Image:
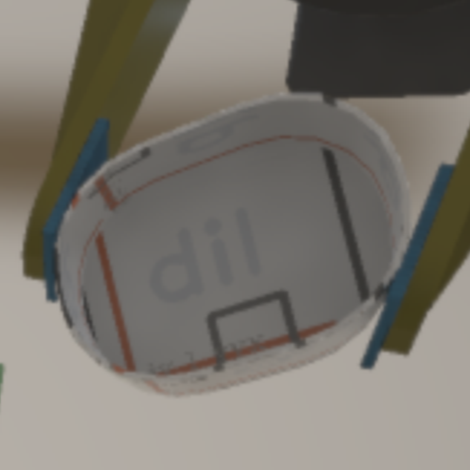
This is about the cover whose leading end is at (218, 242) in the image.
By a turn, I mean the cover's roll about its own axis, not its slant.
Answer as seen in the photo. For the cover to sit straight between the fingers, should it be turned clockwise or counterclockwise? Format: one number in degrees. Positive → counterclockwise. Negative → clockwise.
-32
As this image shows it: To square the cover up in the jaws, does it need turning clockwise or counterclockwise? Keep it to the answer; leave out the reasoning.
Clockwise
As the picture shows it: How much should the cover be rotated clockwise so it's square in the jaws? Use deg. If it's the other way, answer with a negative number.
32
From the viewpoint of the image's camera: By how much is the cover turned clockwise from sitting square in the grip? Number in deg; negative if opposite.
-32
